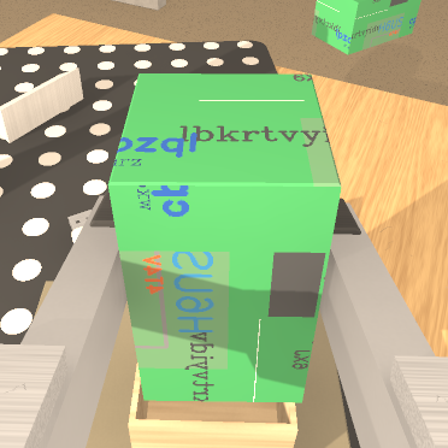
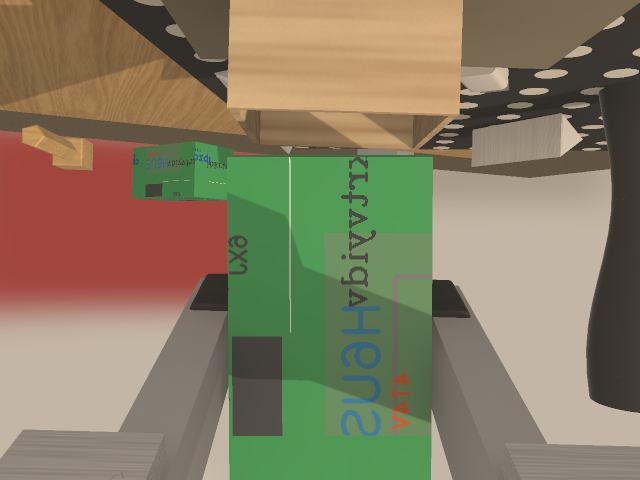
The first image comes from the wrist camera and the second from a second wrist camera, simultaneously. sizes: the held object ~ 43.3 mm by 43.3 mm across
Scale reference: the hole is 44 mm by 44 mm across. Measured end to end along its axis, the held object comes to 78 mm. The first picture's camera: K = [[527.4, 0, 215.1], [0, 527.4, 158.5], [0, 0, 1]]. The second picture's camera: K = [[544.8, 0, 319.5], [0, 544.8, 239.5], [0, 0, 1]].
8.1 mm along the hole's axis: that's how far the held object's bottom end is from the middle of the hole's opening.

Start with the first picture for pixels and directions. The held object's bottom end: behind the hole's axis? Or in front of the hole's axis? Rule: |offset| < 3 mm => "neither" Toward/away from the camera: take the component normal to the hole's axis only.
neither

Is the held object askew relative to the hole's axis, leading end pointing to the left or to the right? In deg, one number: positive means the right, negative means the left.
2

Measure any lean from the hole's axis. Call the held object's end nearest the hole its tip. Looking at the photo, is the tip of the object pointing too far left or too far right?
It's pointing too far right.

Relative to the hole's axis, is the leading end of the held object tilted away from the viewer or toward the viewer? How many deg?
1° toward

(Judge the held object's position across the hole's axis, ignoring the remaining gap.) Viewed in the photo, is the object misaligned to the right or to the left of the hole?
Right

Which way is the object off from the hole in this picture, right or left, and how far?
Right, 2.4 mm

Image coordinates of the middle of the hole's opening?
x=214, y=350

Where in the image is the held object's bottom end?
x=223, y=333

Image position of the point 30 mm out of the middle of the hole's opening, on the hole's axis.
x=217, y=291

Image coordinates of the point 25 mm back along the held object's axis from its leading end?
x=223, y=280

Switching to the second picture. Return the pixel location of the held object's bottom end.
x=328, y=165

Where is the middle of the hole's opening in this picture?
x=339, y=132

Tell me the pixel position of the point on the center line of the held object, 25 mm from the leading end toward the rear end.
x=328, y=265

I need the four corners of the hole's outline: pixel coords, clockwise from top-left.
x=237, y=109, x=448, y=115, x=412, y=149, x=259, y=144

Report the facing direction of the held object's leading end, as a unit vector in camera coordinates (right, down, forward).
[0.00, -1.00, -0.04]

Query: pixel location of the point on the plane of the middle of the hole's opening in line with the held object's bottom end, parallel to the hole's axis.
x=329, y=132

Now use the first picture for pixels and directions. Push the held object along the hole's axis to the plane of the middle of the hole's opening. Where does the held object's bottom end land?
x=222, y=348
